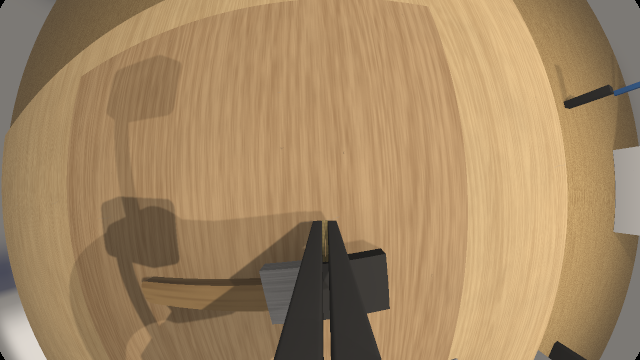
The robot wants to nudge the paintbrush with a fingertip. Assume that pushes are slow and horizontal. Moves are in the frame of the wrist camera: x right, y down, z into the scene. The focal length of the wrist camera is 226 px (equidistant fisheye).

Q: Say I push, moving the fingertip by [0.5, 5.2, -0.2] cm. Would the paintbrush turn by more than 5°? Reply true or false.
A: true

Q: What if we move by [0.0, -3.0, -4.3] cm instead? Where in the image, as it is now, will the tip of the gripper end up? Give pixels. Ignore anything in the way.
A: [327, 163]

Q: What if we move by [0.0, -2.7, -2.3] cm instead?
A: [325, 174]

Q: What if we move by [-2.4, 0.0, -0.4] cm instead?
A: [281, 225]
